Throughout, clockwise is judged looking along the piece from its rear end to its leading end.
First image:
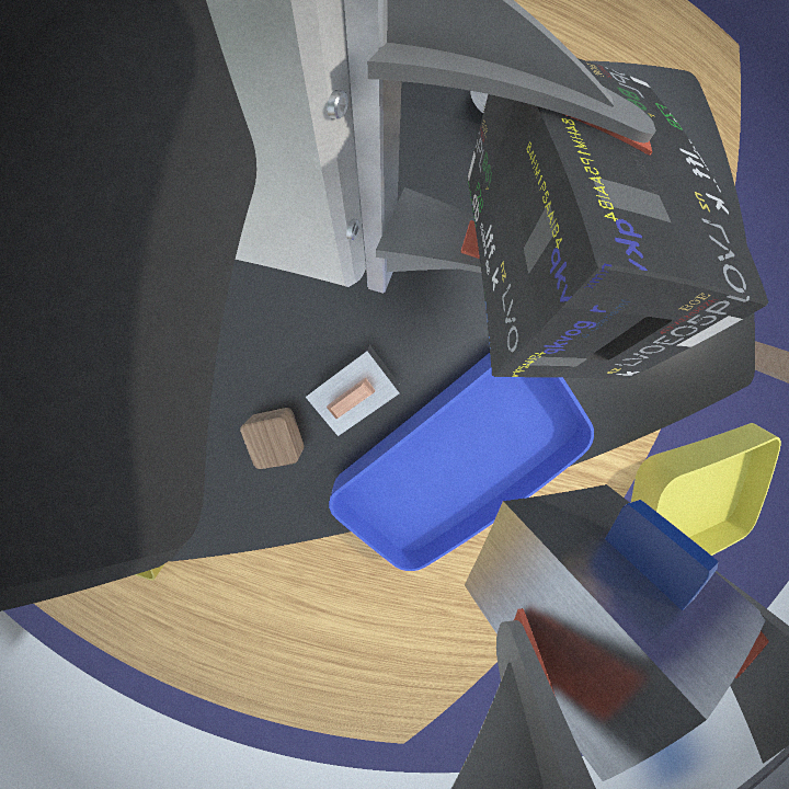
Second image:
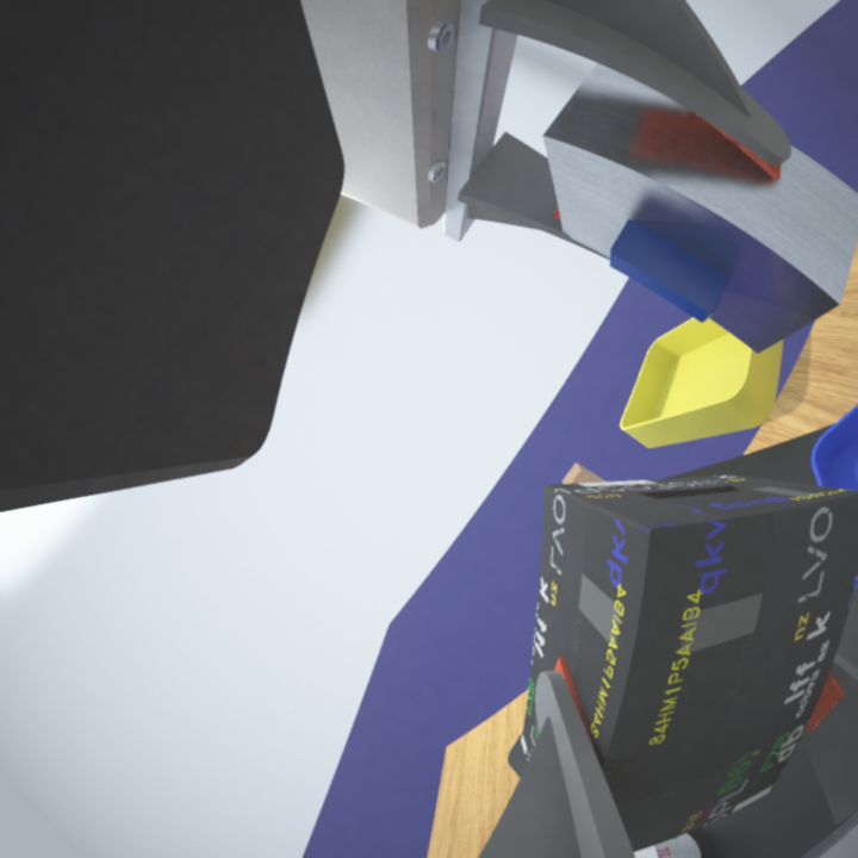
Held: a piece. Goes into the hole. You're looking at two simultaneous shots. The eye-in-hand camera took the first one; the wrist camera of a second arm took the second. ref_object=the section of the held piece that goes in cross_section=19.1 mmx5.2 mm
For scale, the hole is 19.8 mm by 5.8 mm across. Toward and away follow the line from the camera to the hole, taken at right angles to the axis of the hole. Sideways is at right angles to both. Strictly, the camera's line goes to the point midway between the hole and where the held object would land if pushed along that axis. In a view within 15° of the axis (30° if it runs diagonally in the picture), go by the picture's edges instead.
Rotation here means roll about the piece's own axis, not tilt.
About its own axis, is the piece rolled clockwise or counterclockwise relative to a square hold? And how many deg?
Clockwise, 20°

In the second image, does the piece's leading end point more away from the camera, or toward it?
Toward
